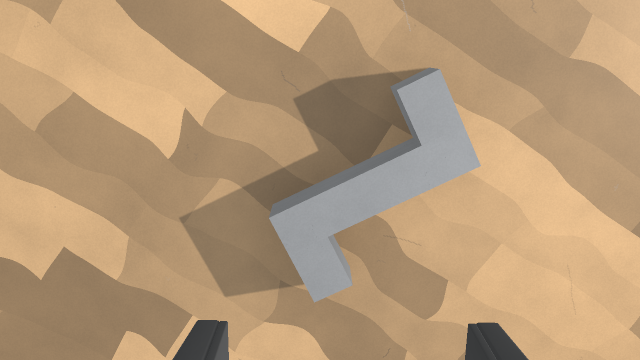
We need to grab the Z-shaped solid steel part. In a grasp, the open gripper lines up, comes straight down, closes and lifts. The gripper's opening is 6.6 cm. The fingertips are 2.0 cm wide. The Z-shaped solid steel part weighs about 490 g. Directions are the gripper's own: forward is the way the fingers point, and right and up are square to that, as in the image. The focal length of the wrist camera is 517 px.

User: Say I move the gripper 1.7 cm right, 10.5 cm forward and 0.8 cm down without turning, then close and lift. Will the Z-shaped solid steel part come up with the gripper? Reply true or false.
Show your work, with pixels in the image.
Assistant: Open fingertips: (301, 244) and (438, 246)
Their height above the table: 1.0 cm
Way in: a finger hits the Z-shaped solid steel part at (298, 272).
Answer: false
